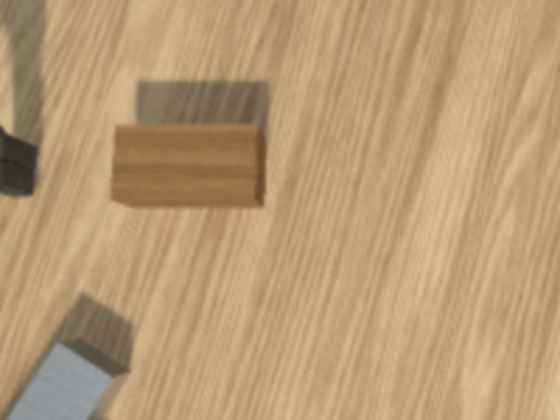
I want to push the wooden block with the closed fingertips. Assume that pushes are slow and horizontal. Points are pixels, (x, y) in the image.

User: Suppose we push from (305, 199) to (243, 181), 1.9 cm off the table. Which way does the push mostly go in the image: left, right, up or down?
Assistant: left

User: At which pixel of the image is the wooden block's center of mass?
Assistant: (192, 167)

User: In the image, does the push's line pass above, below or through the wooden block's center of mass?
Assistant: Through it

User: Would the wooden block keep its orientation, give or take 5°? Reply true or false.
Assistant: true
